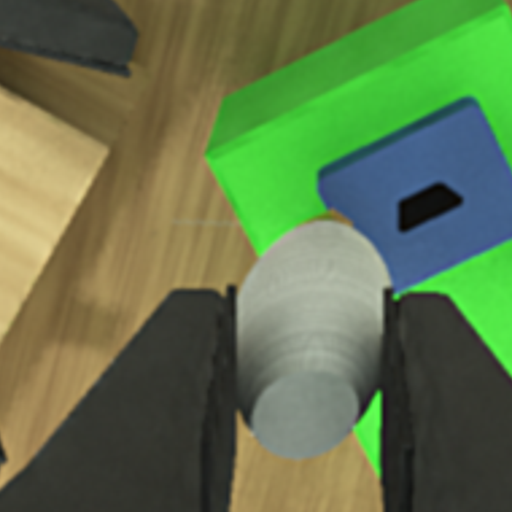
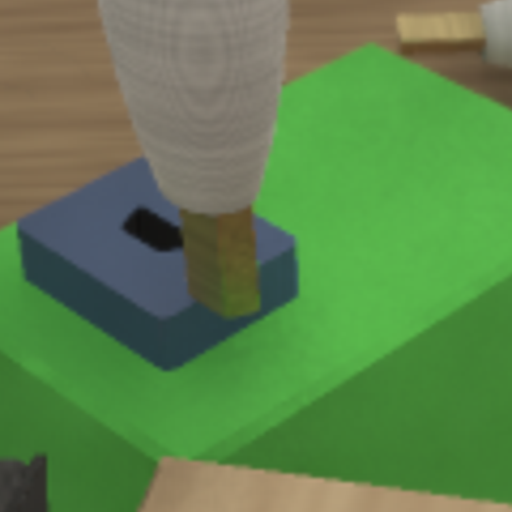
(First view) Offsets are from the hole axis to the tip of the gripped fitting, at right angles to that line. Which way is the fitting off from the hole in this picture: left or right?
left
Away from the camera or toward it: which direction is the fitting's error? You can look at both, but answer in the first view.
Away from the camera.
